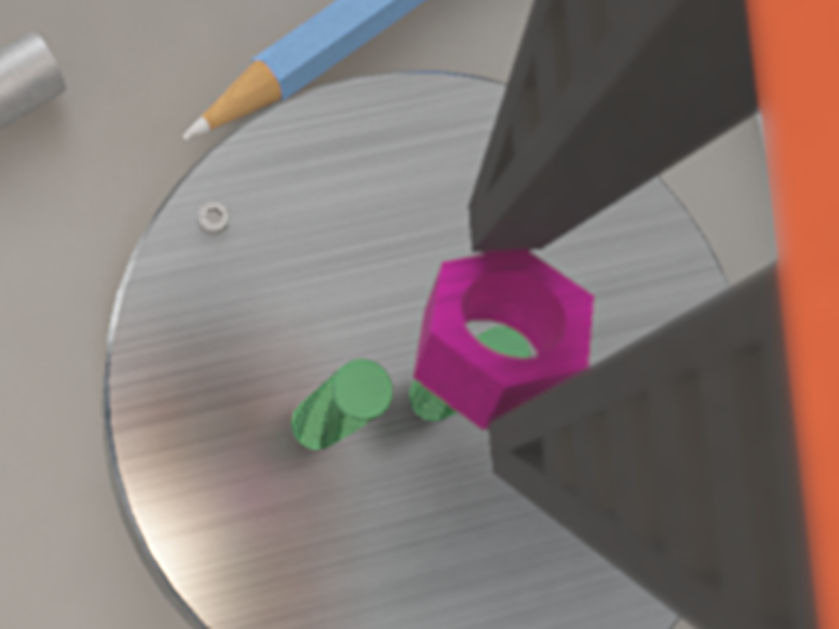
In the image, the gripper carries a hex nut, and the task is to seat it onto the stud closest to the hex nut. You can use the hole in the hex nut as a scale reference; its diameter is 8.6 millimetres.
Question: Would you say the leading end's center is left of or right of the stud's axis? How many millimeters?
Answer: 0 mm
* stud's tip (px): (363, 389)
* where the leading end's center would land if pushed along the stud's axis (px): (367, 434)
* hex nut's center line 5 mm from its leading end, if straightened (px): (511, 349)
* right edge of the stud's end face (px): (393, 389)
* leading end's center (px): (490, 361)
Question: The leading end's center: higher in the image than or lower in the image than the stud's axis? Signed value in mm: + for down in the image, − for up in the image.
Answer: 6
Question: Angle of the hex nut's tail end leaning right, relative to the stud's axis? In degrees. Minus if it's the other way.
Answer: -2
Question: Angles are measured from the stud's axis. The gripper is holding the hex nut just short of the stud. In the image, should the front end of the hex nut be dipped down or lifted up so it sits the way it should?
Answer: up
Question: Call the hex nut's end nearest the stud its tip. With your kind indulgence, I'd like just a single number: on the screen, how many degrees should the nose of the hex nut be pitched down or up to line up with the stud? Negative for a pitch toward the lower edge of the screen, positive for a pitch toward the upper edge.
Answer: +24°
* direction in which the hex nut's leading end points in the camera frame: [-0.08, 0.48, 0.87]
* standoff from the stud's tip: 44 mm
